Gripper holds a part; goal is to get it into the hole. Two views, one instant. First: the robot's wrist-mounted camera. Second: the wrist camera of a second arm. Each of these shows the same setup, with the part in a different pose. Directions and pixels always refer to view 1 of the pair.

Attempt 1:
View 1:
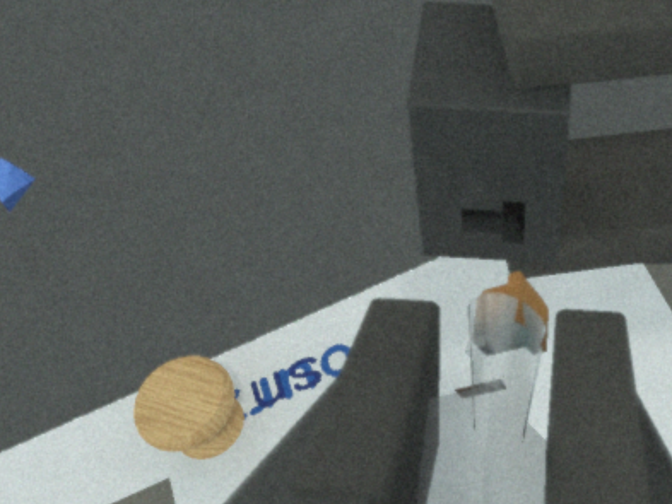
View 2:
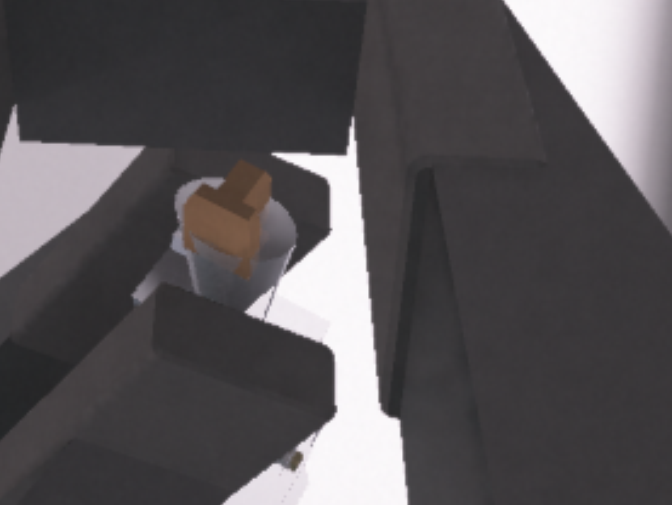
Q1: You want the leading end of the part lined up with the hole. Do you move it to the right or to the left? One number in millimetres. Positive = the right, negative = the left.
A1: -3.0
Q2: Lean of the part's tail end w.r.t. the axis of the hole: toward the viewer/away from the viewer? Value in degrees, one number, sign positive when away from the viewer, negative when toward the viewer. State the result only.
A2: 0
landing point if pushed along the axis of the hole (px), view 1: (515, 218)

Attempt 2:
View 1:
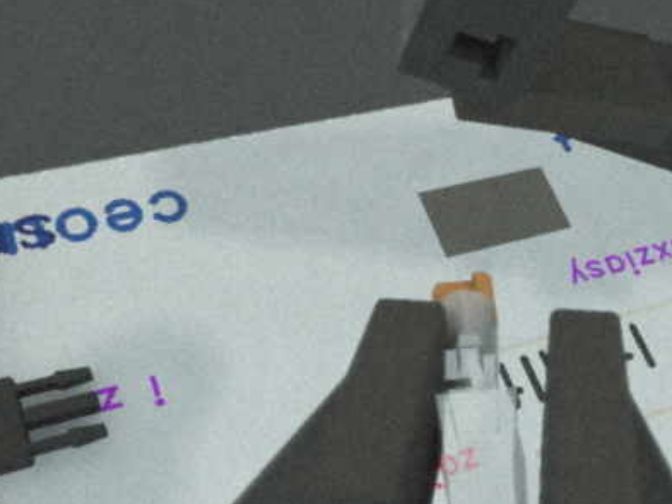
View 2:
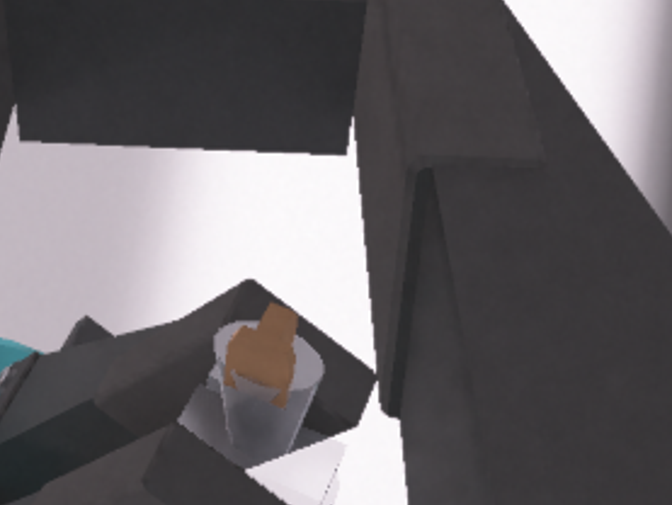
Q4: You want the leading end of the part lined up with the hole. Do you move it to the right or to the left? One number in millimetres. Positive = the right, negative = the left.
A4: 1.3
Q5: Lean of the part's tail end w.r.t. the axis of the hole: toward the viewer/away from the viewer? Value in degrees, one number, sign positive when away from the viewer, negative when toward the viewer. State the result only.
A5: 1
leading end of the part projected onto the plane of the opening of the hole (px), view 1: (470, 70)

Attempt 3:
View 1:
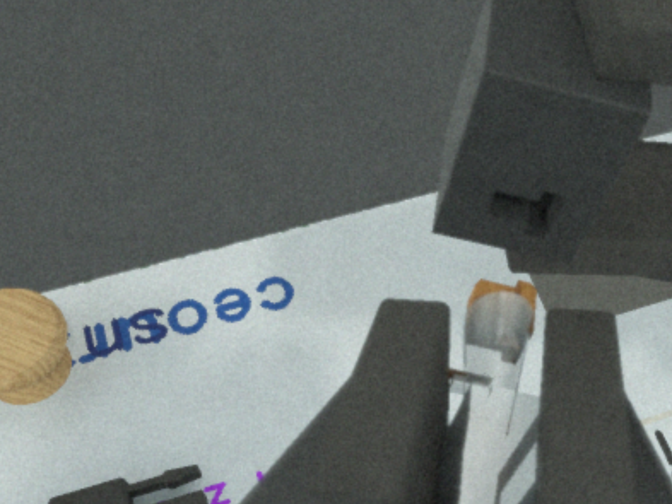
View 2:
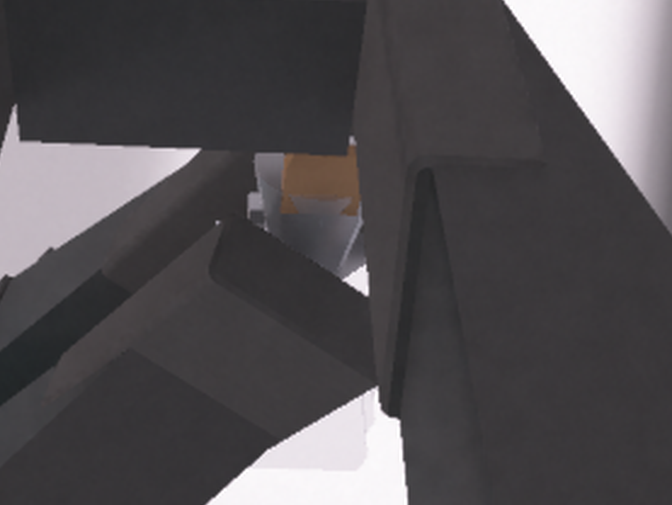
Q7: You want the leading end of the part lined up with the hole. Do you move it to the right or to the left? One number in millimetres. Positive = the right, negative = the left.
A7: 2.1
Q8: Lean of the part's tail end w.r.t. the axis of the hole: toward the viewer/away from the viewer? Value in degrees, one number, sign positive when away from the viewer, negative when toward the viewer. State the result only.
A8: -1
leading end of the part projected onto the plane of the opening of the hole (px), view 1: (504, 244)
